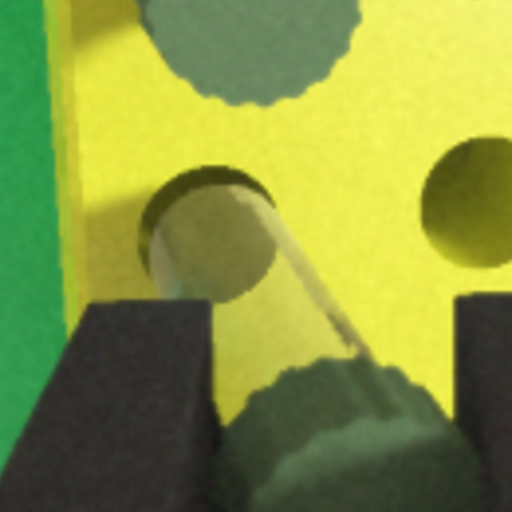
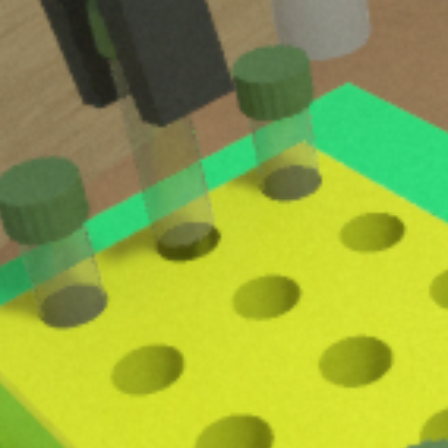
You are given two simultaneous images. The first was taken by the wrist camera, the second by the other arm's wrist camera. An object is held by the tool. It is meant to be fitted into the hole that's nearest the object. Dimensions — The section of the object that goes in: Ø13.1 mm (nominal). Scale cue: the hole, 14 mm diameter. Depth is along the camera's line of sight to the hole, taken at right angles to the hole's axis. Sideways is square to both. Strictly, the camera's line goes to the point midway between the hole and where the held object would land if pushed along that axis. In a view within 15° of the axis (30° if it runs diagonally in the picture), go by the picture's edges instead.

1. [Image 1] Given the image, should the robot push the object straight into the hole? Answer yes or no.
Yes. It's lined up and straight, so slide it straight in.
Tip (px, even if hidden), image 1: (217, 249)
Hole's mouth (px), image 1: (210, 235)
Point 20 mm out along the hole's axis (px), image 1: (248, 310)
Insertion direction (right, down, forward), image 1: [-0.24, -0.12, 0.96]
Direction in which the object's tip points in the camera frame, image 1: [-0.24, -0.12, 0.96]
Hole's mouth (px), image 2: (188, 241)
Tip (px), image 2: (184, 230)
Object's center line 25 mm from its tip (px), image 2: (160, 129)
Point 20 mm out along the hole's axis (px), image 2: (169, 162)
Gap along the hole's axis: 3.2 mm
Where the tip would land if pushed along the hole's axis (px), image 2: (187, 242)
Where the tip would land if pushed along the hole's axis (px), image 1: (211, 238)
